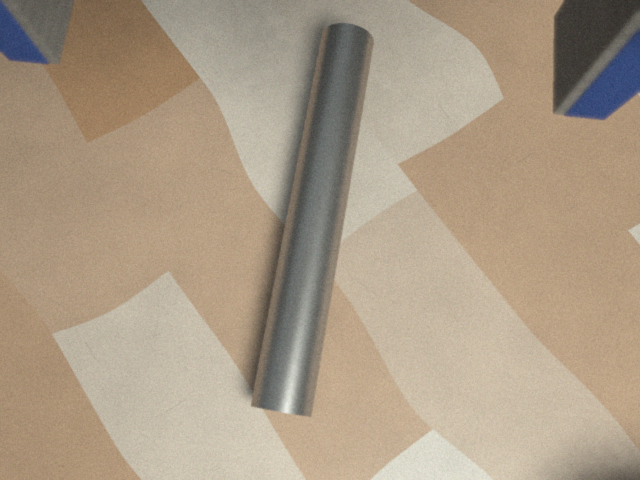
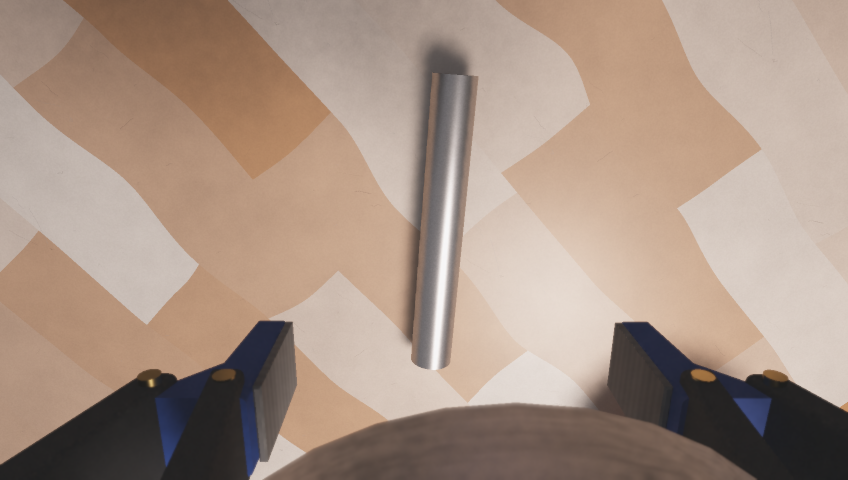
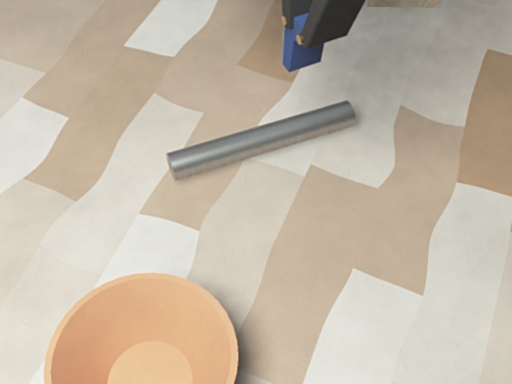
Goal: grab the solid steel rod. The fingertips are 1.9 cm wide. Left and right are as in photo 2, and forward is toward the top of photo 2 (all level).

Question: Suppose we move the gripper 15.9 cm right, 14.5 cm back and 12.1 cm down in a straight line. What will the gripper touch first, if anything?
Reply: The bowl
